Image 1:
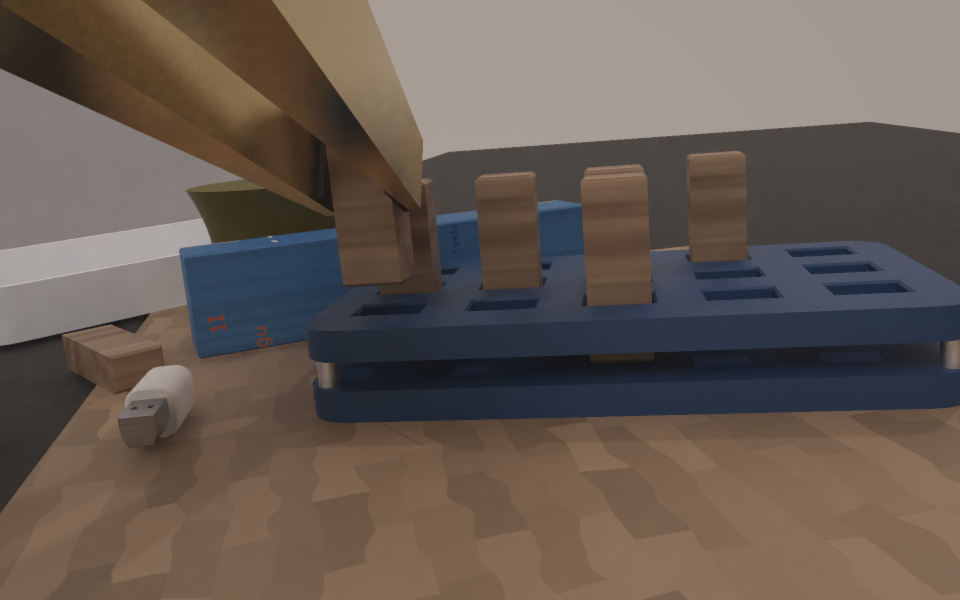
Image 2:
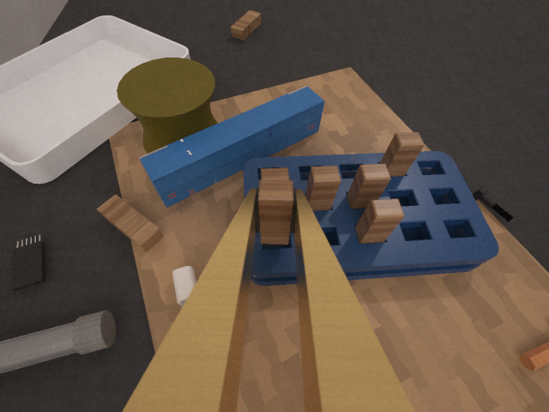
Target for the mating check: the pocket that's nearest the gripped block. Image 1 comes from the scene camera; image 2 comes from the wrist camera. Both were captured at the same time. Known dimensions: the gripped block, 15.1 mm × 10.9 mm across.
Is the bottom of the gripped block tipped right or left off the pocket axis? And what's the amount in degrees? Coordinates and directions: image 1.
right, 1°
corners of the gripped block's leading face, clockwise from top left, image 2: (263, 228), (286, 229), (286, 243), (262, 243)
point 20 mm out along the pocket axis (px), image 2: (278, 222)
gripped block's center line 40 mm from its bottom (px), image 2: (275, 194)
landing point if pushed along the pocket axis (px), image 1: (383, 310)
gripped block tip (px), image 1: (380, 282)

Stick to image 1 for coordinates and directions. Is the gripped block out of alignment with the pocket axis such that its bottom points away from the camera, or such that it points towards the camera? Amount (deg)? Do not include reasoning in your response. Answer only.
towards, 2°
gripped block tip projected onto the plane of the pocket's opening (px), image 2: (274, 241)

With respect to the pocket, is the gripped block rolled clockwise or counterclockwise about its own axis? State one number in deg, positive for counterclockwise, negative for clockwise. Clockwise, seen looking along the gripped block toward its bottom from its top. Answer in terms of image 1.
-6
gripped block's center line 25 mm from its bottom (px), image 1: (368, 181)
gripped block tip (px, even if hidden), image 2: (274, 236)
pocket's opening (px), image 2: (276, 238)
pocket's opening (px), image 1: (390, 308)
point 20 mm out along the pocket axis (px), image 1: (382, 229)
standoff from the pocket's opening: 7 mm

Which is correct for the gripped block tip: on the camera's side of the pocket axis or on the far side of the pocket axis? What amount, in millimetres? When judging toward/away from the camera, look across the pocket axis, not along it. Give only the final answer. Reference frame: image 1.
camera's side, 1 mm

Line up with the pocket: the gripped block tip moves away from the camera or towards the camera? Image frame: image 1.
away

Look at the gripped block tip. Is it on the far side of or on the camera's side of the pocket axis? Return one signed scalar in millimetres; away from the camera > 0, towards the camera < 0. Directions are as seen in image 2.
-2

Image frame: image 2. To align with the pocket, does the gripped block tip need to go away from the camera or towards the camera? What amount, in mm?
away, 2 mm
